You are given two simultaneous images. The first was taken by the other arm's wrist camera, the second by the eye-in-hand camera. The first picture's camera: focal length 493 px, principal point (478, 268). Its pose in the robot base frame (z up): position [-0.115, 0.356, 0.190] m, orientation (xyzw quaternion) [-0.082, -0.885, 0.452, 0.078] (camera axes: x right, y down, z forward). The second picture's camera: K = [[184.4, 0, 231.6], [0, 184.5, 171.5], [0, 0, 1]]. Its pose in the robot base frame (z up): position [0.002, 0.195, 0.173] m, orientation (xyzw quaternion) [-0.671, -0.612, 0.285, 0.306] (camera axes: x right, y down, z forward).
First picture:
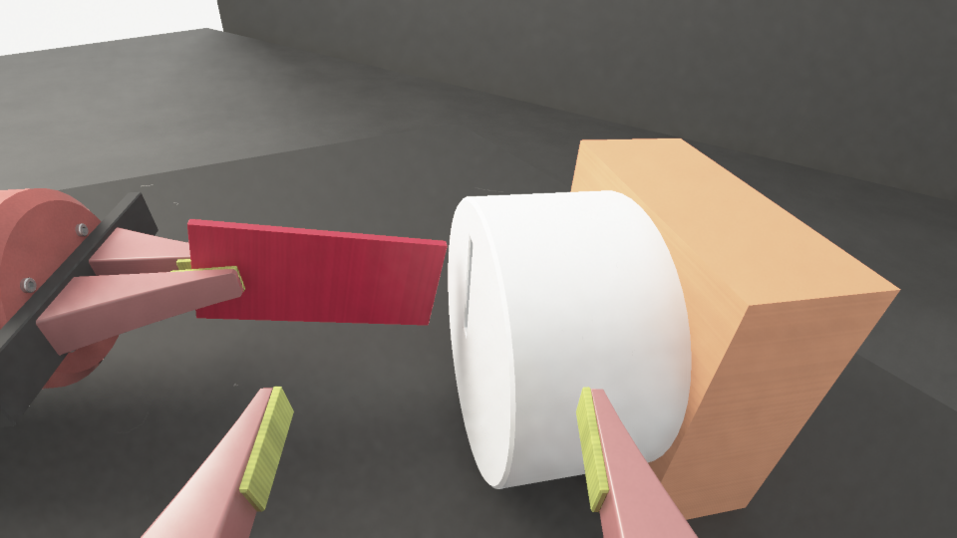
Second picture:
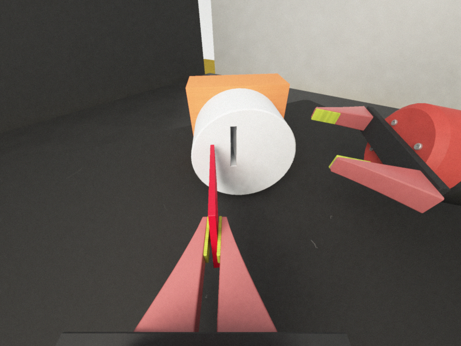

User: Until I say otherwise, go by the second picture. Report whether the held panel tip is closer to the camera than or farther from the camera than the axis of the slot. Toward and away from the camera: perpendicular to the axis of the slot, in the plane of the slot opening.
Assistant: farther
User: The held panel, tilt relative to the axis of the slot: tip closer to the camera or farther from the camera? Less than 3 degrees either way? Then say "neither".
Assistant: farther
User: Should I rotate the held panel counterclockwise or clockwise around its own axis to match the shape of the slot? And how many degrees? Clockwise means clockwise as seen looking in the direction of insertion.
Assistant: 0.4 degrees counterclockwise
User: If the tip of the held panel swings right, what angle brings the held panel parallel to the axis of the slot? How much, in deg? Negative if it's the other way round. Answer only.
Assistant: 0.6
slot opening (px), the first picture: (467, 289)
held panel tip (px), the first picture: (436, 285)
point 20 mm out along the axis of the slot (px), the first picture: (416, 293)
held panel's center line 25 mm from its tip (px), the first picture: (378, 281)
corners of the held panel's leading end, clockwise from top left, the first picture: (445, 241), (447, 246), (428, 325), (427, 319)
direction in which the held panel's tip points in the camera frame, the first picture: [0.95, 0.07, 0.31]
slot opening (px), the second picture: (233, 147)
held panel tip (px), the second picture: (213, 165)
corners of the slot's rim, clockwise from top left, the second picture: (230, 127), (236, 126), (236, 165), (231, 166)
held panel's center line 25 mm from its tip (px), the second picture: (213, 178)
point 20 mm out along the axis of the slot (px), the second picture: (235, 160)
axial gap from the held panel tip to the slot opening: 8.8 mm
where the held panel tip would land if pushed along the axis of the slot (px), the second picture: (213, 159)
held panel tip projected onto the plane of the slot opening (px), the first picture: (456, 283)
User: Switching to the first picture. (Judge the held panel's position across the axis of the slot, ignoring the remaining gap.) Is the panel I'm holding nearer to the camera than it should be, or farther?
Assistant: It's farther than it should be.
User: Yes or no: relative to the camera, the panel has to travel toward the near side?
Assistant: Yes
